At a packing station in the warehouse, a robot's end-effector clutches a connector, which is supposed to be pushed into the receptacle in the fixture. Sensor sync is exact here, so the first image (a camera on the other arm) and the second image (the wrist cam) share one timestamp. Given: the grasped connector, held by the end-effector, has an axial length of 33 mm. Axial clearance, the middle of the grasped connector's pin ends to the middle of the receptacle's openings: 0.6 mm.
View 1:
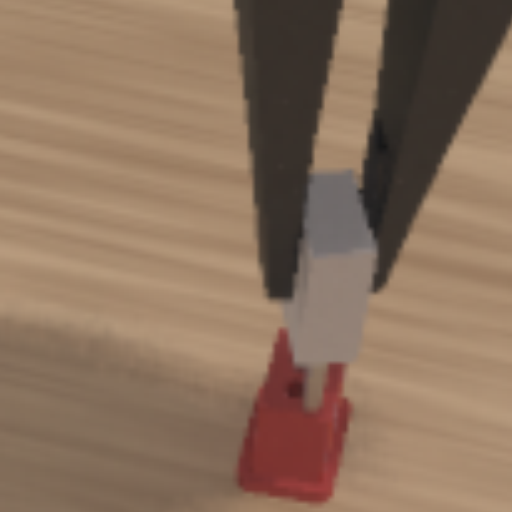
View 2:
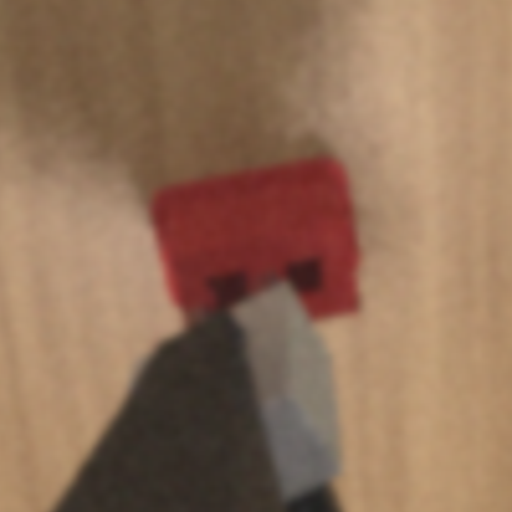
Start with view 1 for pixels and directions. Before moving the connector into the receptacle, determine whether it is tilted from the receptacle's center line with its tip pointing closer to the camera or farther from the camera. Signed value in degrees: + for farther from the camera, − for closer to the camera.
5
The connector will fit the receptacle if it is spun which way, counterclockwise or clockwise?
clockwise
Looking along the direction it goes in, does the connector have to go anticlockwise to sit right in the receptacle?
No
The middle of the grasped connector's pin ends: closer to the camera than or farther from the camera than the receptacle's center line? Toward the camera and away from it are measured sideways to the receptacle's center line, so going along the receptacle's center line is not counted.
Closer
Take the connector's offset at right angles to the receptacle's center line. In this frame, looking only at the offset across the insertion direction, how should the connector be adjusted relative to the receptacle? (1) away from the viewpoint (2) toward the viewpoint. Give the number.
1
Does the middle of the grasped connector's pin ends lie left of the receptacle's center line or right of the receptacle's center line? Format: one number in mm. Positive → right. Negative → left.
0.4
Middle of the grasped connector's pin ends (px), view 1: (306, 384)
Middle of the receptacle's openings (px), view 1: (305, 371)
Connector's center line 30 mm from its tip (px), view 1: (330, 228)
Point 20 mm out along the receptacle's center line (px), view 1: (322, 263)
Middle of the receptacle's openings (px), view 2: (267, 285)
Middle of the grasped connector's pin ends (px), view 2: (235, 299)
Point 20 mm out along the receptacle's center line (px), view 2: (286, 376)
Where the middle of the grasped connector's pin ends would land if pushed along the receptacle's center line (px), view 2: (234, 297)
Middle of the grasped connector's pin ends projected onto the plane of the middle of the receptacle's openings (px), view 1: (305, 387)
